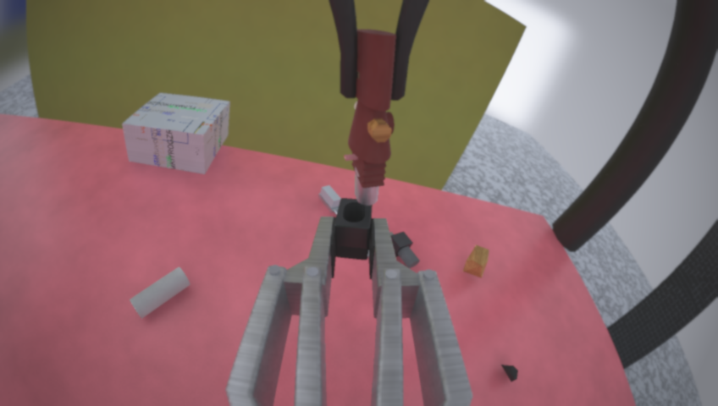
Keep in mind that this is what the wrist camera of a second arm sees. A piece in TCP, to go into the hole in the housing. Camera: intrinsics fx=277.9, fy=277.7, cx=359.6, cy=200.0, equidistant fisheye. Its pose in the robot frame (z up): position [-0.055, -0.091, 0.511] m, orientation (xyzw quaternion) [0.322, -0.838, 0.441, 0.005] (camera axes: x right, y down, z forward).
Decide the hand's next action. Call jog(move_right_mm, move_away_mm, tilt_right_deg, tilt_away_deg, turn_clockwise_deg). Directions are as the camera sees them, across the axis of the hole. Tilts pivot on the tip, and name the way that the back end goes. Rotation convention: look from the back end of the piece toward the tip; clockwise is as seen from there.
jog(-5.4, -4.8, 0, -1, 20)
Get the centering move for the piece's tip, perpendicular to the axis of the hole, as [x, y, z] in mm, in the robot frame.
[1.8, 6.9, -1.5]
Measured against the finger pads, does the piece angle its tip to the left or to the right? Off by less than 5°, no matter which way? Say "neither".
neither
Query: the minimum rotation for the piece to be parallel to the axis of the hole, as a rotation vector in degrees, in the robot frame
[-1, 0, 0]
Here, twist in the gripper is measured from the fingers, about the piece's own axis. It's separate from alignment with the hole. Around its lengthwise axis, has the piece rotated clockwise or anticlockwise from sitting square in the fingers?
Anticlockwise
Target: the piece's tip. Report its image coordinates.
(365, 196)
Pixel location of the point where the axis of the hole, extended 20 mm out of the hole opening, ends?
(354, 178)
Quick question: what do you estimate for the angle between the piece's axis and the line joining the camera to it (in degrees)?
52.2°
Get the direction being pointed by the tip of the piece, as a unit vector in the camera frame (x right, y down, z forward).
[-0.03, 0.78, 0.63]
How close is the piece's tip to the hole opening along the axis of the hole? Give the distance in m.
0.0060 m
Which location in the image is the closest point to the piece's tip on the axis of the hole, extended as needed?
(354, 202)
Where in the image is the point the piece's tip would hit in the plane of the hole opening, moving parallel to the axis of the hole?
(365, 205)
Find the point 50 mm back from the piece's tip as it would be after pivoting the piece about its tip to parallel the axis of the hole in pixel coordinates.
(370, 97)
